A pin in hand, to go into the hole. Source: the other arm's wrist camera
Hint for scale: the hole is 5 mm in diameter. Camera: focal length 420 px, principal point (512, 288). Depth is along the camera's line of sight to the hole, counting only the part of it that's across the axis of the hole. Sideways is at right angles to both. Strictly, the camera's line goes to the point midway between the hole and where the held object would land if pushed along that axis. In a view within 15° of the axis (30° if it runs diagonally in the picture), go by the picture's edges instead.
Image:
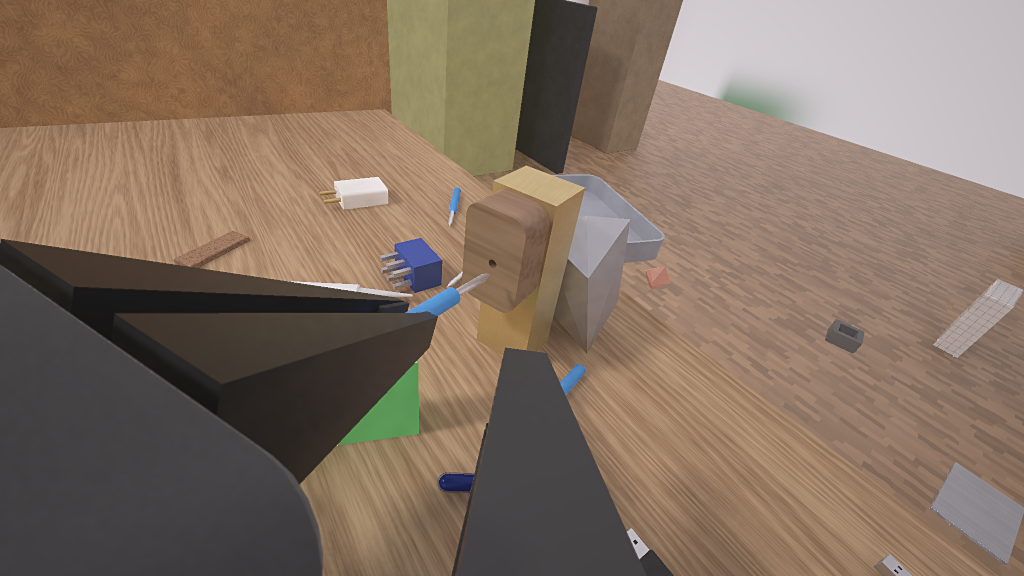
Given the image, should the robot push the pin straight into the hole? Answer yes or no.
No. Swing the pin's tail end 3° down in the image and 9° away from the camera, pivoting on its tip. Move the pin 3.5 mm up in the image and 2.3 mm away from the camera. Then slide it straight in.

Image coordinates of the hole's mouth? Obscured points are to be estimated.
(492, 263)

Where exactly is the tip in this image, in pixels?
(489, 273)

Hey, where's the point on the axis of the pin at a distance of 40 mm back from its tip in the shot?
(441, 302)

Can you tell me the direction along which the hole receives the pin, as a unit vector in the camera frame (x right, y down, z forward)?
[0.56, -0.45, 0.70]

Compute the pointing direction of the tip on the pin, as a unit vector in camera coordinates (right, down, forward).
[0.49, -0.35, 0.80]

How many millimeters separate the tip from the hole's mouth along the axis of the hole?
8.0 mm

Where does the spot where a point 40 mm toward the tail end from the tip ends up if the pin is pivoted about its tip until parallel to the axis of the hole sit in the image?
(437, 311)

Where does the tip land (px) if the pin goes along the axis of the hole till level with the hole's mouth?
(498, 267)

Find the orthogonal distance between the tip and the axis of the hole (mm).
4.2 mm
